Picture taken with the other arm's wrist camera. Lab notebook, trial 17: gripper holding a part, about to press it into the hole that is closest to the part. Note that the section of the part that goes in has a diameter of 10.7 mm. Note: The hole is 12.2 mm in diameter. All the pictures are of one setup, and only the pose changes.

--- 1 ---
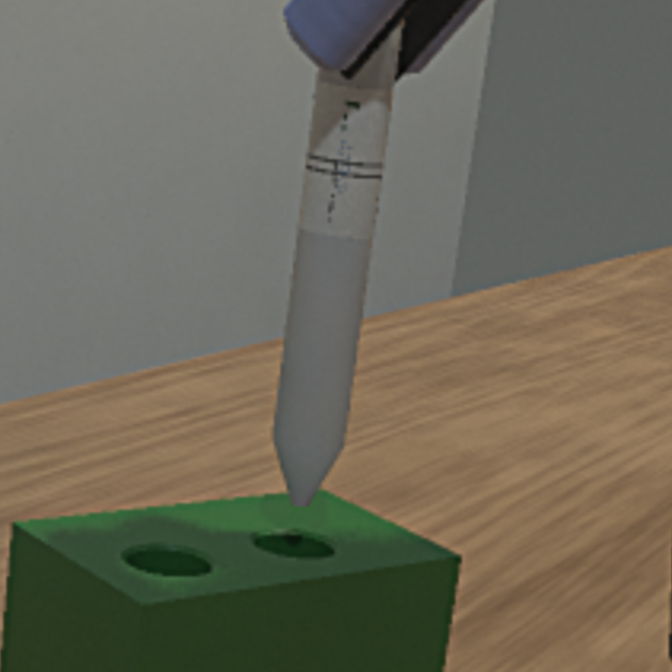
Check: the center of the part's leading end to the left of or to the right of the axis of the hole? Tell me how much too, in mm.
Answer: 0 mm
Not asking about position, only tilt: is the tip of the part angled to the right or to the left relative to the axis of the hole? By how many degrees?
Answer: 0°
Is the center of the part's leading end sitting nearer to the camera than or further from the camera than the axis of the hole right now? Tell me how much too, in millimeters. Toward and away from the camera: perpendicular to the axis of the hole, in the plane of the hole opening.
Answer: 0 mm
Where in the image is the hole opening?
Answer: [294, 543]

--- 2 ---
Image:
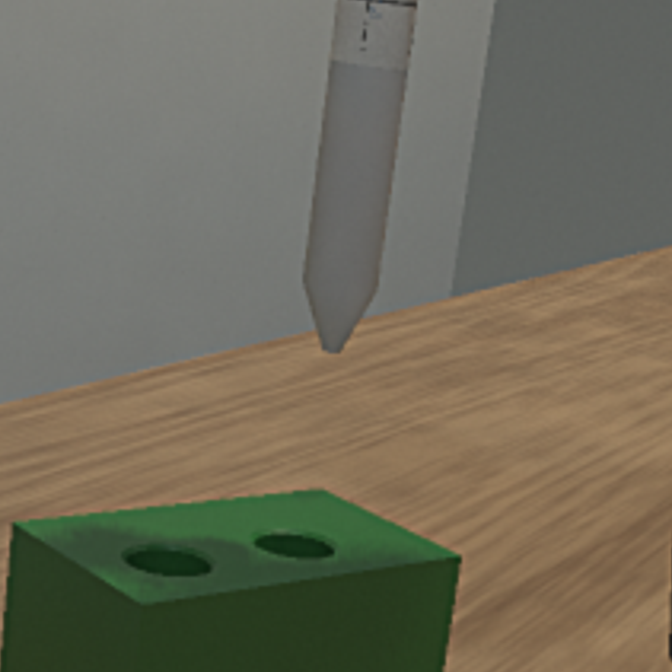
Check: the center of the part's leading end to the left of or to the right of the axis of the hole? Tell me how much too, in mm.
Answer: Right, 2 mm
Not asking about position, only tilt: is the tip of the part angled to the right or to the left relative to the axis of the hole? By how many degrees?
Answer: 0°
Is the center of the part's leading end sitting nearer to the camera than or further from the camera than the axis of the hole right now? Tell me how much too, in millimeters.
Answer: Nearer, 2 mm
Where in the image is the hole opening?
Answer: [294, 543]

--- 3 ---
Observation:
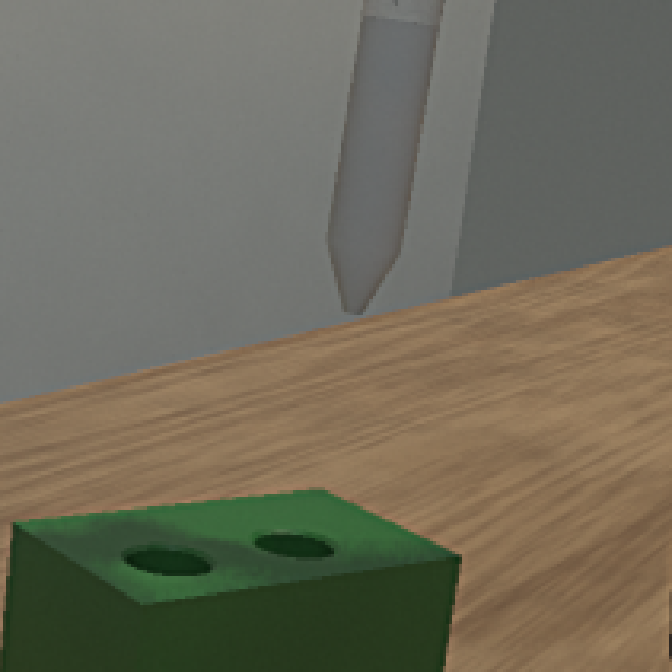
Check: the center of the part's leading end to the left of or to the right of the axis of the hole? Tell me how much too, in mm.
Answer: Right, 4 mm
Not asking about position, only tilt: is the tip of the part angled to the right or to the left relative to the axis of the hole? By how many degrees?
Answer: Left, 2°
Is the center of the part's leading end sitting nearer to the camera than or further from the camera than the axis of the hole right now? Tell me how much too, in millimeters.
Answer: Nearer, 2 mm
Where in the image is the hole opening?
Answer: [294, 543]

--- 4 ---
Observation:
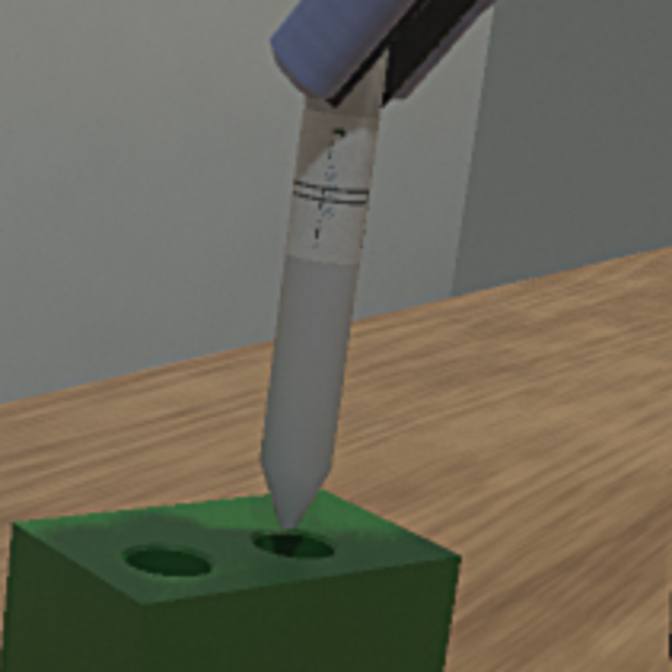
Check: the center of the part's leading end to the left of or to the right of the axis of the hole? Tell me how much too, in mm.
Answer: Left, 1 mm
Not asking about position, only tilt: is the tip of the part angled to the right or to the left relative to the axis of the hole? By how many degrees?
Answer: 0°
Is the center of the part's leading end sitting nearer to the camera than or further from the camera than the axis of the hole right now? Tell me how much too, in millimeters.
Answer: Further, 1 mm
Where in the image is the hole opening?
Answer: [294, 543]

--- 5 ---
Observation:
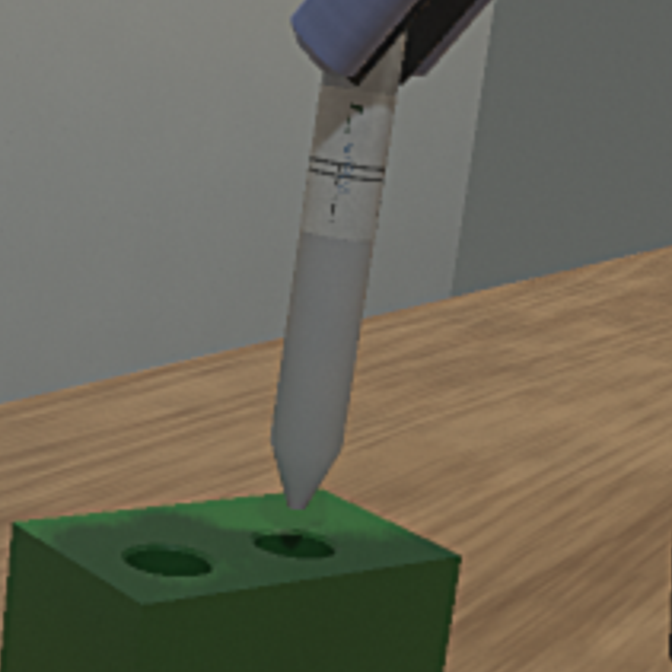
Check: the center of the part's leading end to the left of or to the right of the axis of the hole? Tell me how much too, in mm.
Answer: 0 mm
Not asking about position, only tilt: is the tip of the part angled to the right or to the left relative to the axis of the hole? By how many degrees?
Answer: Left, 1°
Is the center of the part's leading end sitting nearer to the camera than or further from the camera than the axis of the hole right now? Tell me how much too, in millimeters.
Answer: 0 mm
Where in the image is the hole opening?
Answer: [294, 543]

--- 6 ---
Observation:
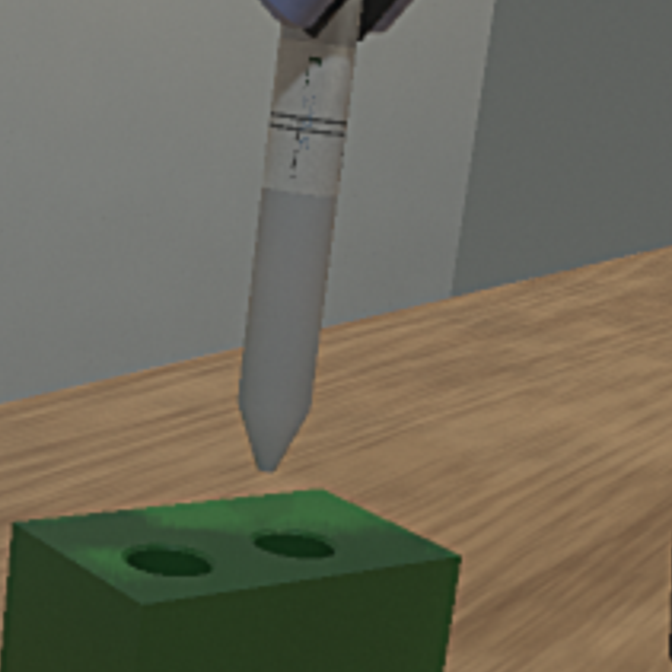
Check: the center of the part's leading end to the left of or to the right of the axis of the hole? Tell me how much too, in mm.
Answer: Left, 6 mm
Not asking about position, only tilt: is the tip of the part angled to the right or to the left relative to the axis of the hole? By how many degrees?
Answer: 0°
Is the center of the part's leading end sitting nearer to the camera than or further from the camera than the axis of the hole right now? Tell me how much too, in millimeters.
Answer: Nearer, 2 mm
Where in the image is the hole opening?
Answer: [294, 543]

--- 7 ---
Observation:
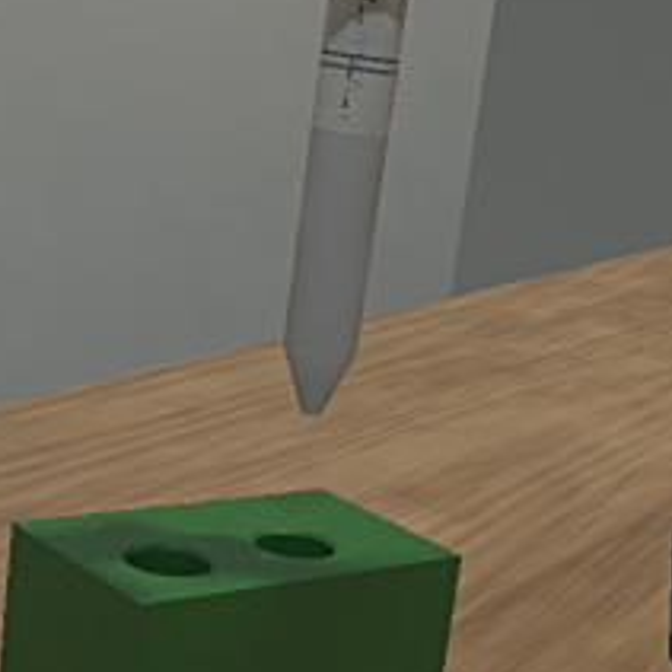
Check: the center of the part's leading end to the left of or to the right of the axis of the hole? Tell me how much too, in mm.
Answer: 0 mm
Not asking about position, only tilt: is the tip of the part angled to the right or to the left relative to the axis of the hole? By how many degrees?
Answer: 0°
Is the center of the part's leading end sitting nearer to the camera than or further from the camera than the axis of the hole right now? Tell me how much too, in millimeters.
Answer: Nearer, 2 mm
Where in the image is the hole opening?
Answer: [294, 543]

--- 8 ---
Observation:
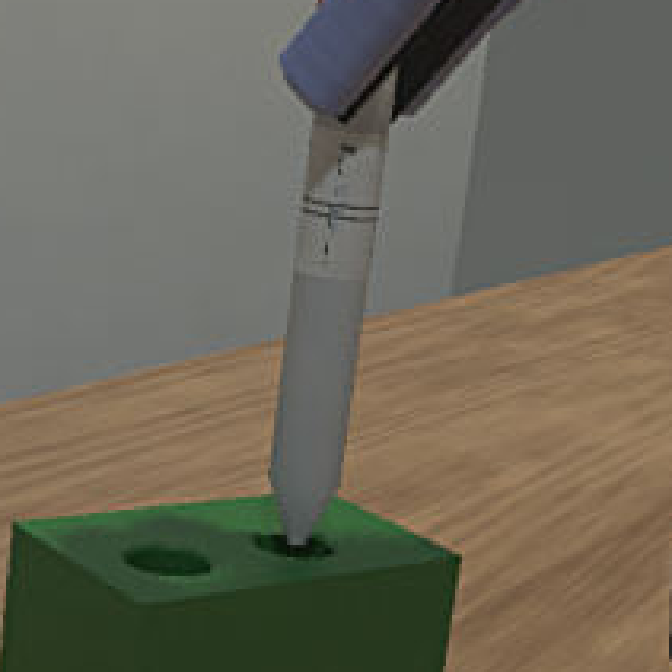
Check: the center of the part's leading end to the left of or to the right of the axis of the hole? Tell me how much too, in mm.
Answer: 0 mm
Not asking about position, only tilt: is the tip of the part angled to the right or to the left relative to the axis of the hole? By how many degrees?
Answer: 0°
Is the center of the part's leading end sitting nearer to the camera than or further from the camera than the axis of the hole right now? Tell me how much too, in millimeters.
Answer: 0 mm
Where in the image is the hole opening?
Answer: [294, 543]
